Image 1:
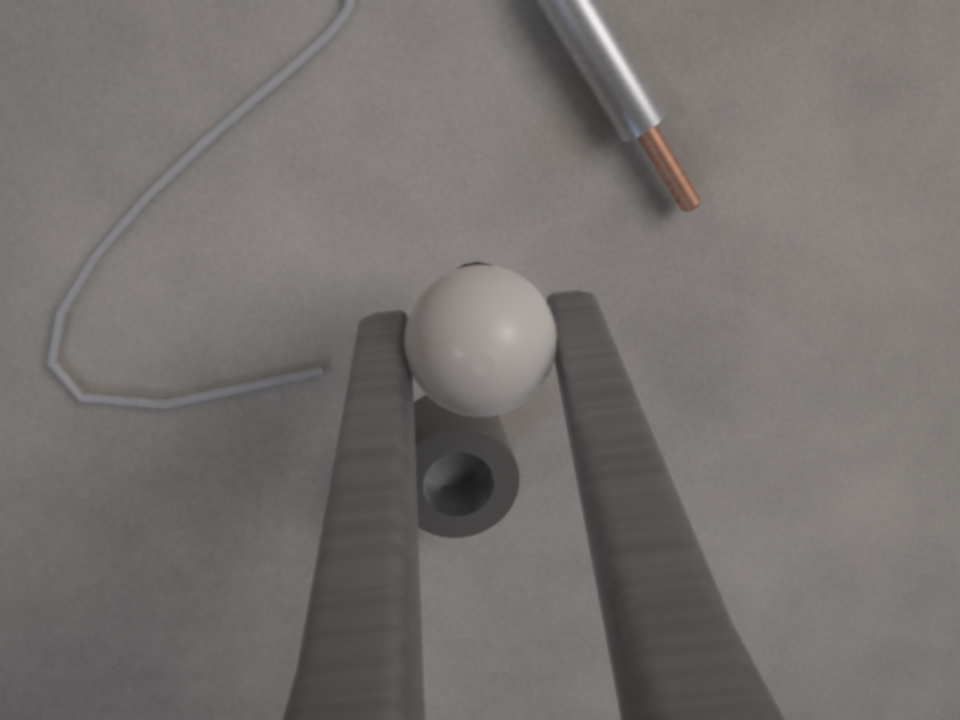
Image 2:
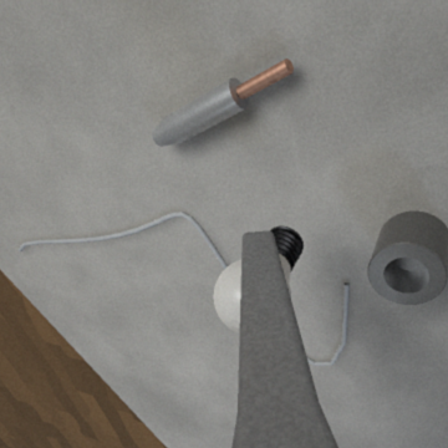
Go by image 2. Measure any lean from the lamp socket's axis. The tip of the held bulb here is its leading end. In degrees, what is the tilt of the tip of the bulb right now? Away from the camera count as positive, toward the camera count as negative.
-5.4°
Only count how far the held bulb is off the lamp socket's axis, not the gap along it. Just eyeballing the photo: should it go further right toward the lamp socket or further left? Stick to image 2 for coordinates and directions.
It should go further right.
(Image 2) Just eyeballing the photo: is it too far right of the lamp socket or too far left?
It's too far left.
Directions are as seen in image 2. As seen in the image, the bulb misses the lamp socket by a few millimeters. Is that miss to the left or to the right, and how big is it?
To the left, 37 mm
